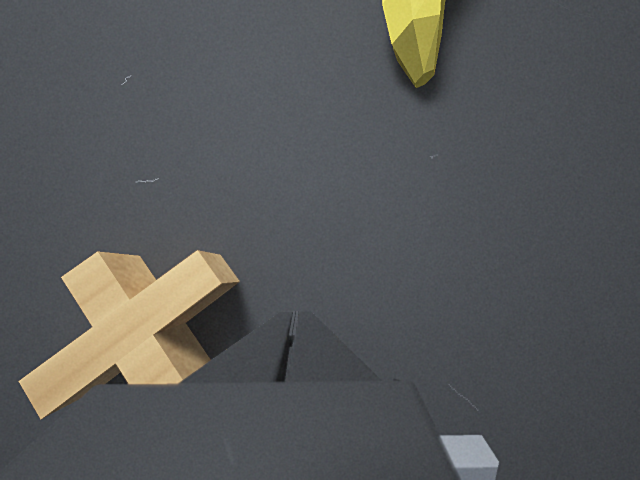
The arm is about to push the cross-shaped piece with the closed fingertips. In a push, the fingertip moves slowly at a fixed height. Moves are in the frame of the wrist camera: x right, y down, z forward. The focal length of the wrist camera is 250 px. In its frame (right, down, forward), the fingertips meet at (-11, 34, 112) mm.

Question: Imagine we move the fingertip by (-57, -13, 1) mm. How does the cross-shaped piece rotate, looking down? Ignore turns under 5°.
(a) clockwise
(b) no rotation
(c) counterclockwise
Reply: c

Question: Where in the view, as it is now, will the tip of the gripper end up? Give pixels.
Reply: (171, 287)

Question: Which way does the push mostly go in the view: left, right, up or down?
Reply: left

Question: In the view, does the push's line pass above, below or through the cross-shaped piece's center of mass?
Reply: Above it
